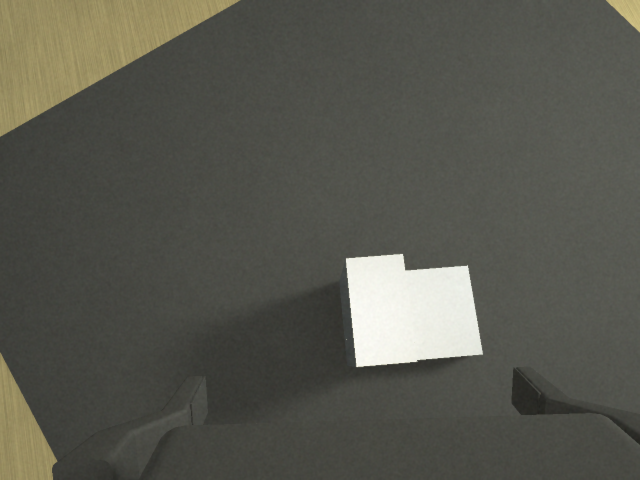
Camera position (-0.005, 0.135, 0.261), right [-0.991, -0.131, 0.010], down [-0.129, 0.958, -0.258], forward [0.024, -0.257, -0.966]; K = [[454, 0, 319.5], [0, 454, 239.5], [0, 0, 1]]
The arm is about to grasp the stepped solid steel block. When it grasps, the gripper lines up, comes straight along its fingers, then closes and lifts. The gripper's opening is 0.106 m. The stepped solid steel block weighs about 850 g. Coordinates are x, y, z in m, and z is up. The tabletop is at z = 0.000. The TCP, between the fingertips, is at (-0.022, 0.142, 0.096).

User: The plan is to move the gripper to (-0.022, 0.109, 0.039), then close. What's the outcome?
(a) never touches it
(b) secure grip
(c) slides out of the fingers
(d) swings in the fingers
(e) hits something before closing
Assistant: b
